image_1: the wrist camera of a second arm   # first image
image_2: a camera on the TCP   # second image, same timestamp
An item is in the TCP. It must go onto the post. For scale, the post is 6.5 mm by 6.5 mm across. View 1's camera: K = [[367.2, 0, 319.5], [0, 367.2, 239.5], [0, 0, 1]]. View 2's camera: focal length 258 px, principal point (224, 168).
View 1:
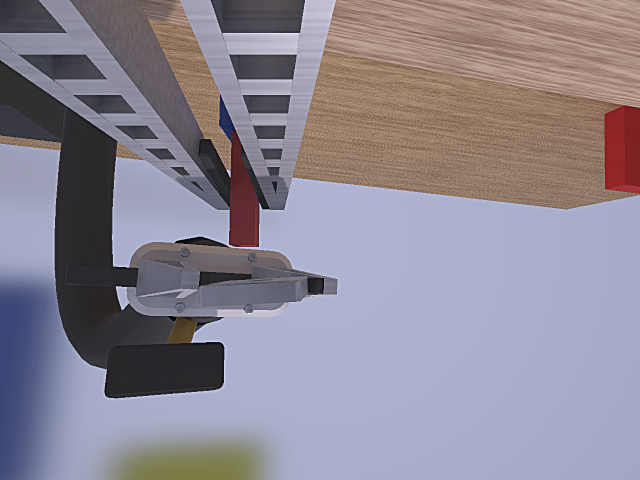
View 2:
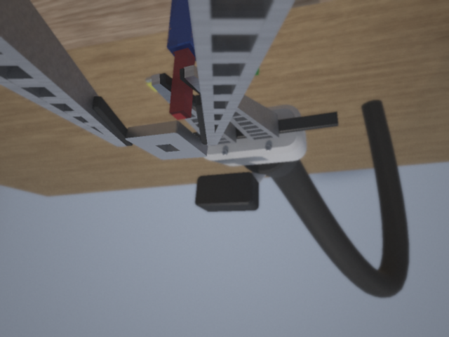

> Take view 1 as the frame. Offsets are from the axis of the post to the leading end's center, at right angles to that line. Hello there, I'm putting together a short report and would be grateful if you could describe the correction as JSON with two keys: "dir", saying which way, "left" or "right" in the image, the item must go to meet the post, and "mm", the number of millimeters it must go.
{"dir": "left", "mm": 3.9}
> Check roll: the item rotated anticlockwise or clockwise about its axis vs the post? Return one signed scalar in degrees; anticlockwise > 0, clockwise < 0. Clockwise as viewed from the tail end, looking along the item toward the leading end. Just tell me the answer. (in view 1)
3
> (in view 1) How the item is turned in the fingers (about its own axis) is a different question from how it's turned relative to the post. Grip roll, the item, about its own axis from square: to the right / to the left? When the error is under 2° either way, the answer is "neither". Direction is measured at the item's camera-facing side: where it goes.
left
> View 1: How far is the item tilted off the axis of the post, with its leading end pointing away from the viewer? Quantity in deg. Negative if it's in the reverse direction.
-1
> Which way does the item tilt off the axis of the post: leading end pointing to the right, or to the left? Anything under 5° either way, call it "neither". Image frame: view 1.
neither
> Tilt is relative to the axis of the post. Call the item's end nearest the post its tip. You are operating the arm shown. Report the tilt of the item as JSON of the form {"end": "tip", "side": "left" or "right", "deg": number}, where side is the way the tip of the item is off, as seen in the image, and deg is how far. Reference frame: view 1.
{"end": "tip", "side": "left", "deg": 4}
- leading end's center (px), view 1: (259, 280)
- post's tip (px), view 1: (244, 245)
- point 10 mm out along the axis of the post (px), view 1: (243, 284)
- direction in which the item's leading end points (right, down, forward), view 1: [-0.06, -1.00, 0.06]
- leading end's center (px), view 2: (169, 136)
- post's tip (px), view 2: (180, 115)
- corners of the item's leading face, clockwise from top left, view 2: (126, 126), (178, 119), (209, 146), (163, 149)
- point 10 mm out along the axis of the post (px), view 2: (178, 138)
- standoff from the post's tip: 9.0 mm
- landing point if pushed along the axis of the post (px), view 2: (171, 116)
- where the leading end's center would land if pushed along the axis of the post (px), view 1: (259, 245)
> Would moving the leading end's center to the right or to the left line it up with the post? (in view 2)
right
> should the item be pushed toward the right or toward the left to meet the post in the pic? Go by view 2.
toward the right
